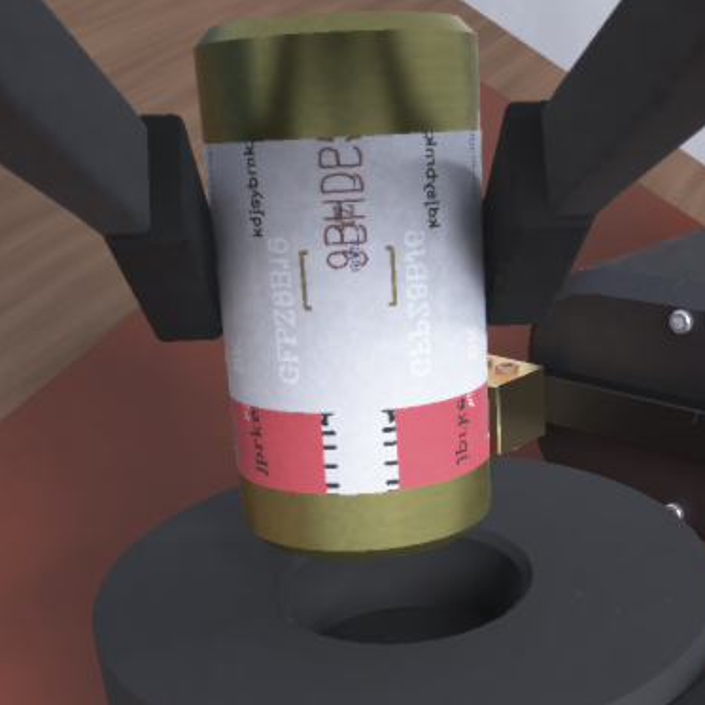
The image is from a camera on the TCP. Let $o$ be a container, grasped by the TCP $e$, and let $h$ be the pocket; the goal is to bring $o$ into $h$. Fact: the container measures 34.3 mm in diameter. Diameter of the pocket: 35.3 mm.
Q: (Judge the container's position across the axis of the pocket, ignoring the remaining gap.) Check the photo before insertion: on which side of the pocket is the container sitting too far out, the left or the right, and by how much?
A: The left, 4.2 mm
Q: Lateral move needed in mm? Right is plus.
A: 4.2 mm
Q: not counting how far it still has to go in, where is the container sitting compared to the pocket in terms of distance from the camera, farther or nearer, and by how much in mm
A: nearer, 2.9 mm
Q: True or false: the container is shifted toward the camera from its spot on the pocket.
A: True
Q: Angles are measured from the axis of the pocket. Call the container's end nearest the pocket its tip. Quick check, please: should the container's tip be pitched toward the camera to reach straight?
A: No
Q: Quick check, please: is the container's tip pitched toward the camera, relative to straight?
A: Yes
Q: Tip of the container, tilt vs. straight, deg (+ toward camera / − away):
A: 6°
